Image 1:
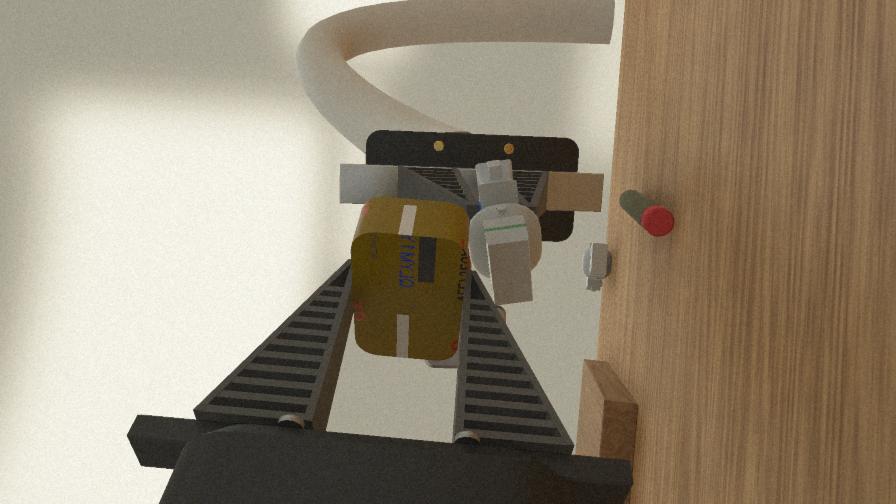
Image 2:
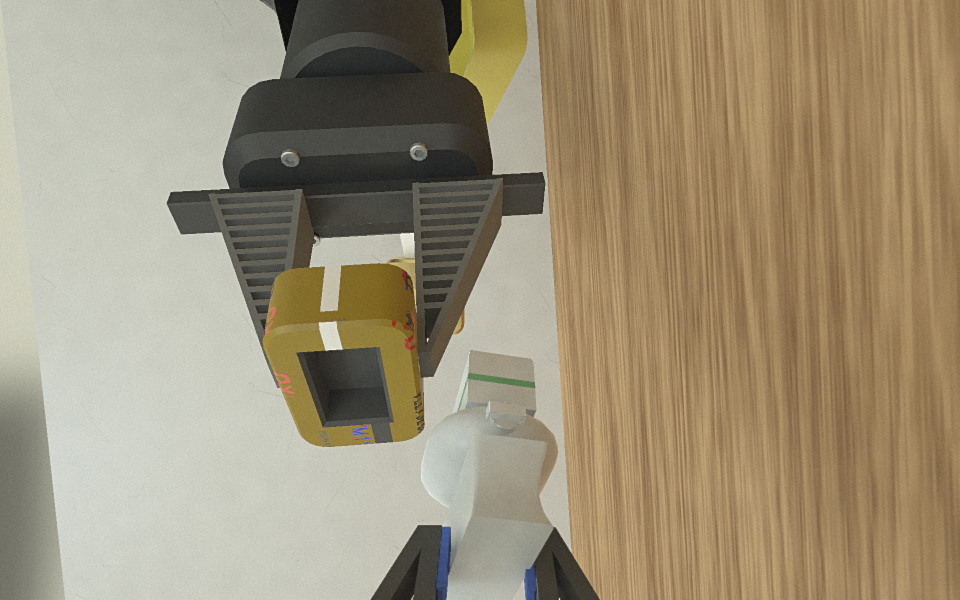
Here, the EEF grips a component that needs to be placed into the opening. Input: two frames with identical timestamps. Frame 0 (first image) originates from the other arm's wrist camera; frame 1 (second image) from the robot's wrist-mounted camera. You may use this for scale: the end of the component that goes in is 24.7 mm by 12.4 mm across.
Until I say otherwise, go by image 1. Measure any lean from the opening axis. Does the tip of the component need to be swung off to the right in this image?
No.

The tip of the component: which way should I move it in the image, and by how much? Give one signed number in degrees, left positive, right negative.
6.0°

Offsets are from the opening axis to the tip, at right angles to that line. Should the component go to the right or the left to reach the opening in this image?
The left

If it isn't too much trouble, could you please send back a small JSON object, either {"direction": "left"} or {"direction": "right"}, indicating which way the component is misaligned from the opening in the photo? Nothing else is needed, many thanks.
{"direction": "right"}

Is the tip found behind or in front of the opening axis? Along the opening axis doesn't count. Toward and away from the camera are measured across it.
behind

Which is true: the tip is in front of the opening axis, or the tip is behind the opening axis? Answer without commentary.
behind

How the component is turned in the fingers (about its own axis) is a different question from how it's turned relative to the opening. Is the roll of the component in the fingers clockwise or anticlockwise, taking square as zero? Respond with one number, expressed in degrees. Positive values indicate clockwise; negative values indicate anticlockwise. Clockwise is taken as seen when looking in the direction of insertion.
11.4

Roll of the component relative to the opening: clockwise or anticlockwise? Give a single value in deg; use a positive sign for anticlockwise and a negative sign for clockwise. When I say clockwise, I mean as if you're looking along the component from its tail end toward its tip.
-11.4

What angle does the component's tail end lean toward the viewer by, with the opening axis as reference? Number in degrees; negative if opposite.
-4.8

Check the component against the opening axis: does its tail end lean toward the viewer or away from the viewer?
away

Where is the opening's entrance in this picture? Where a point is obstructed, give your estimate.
[412, 265]

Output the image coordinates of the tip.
[511, 274]

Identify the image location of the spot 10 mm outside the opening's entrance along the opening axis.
[416, 243]

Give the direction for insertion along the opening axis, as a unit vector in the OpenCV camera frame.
[-0.06, 0.64, -0.76]

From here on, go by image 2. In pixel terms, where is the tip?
[488, 392]

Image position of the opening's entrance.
[349, 390]

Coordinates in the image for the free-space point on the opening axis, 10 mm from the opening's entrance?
[346, 431]

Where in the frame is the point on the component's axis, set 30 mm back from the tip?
[487, 533]

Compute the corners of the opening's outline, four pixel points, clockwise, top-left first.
[302, 355], [375, 350], [389, 420], [326, 425]

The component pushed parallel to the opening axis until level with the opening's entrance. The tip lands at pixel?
[485, 364]

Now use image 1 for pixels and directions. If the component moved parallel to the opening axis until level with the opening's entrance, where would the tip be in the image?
[511, 289]
